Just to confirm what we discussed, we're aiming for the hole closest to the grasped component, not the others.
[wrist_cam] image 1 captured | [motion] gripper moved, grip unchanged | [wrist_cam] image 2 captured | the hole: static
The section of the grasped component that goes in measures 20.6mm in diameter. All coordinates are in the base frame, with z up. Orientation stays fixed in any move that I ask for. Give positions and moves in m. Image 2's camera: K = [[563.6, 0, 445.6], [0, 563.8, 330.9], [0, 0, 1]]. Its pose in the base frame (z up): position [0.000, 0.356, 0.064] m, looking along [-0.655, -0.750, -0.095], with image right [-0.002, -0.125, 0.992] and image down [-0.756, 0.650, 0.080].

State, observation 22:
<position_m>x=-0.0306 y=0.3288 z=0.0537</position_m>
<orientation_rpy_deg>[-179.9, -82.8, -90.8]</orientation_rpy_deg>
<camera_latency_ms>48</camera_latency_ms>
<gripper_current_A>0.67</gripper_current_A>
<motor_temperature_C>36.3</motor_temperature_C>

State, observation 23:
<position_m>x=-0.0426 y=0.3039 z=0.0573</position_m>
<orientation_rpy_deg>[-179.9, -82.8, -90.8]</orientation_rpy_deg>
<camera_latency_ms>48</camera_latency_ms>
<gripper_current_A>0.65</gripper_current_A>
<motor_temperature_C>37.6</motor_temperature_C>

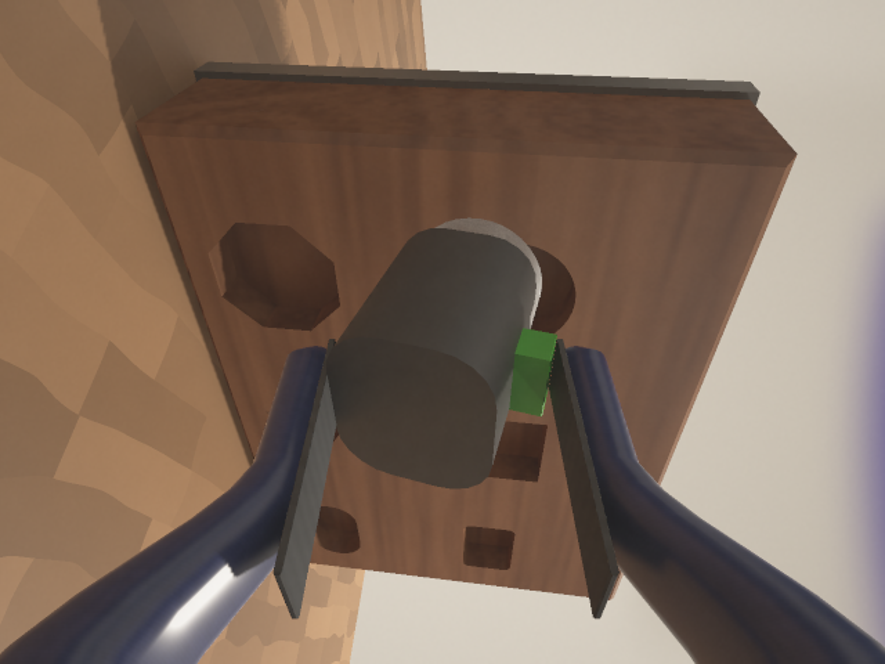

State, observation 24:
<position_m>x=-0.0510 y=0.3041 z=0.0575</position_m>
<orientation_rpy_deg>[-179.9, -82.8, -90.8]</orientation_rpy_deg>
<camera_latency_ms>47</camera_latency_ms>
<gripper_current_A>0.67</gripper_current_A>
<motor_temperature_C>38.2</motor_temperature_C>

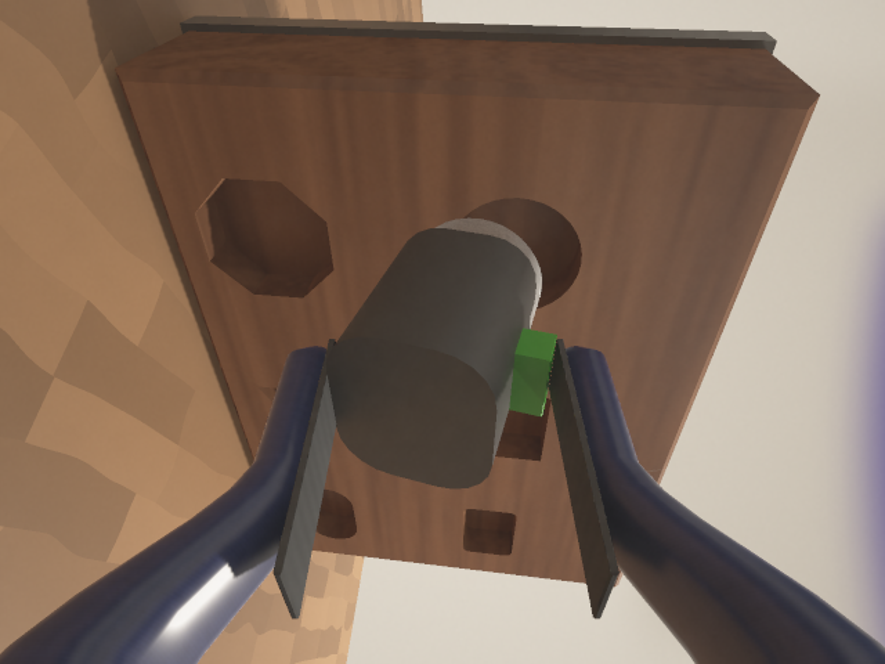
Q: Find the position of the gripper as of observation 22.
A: x=-0.0306 y=0.3288 z=0.0537
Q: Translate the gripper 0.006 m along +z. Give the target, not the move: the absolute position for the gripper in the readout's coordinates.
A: x=-0.0510 y=0.3041 z=0.0635
